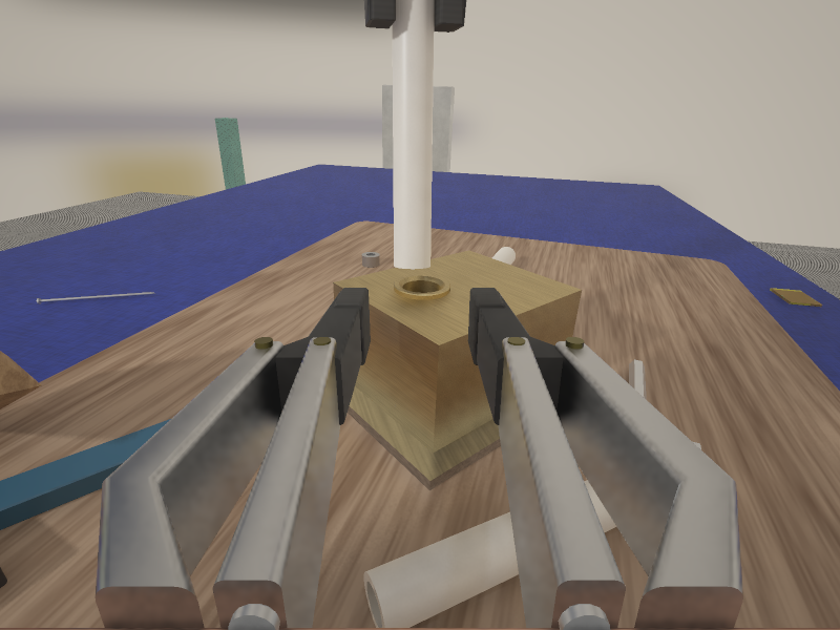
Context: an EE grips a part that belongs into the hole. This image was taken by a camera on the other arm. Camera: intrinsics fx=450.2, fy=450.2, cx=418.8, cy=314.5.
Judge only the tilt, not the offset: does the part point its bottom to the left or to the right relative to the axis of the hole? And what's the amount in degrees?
1° right
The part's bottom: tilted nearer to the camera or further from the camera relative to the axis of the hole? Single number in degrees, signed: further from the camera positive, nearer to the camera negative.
-10
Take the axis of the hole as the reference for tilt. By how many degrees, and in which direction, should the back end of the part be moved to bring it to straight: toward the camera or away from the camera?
10°, toward the camera
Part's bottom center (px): (412, 266)
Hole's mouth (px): (422, 283)
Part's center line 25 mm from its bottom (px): (412, 213)
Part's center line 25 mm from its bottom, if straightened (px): (413, 215)
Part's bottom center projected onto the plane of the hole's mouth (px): (411, 282)
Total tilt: 10°
